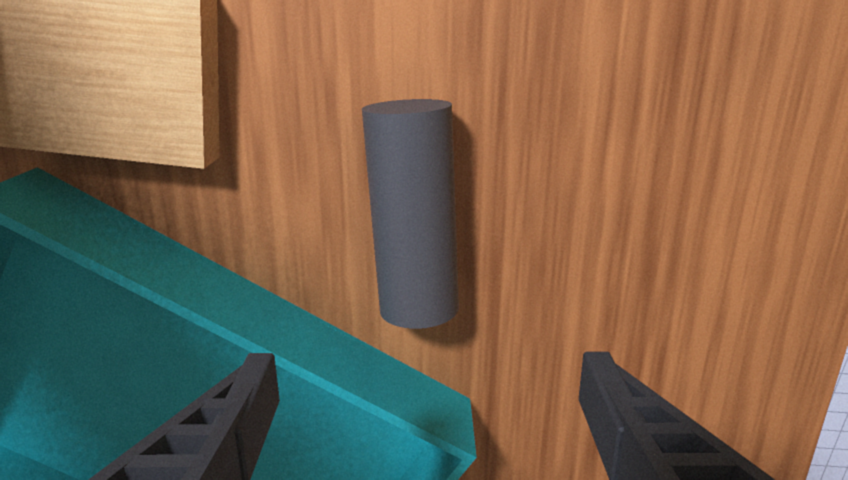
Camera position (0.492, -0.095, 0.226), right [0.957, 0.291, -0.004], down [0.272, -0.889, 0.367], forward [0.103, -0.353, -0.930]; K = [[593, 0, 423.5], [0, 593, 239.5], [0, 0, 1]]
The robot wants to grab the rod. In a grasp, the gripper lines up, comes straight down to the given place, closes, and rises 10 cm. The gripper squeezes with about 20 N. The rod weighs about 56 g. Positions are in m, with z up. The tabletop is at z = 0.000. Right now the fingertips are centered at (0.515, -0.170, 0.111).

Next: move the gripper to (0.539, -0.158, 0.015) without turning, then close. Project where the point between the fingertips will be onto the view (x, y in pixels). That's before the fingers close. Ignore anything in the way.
(497, 217)

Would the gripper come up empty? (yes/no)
yes
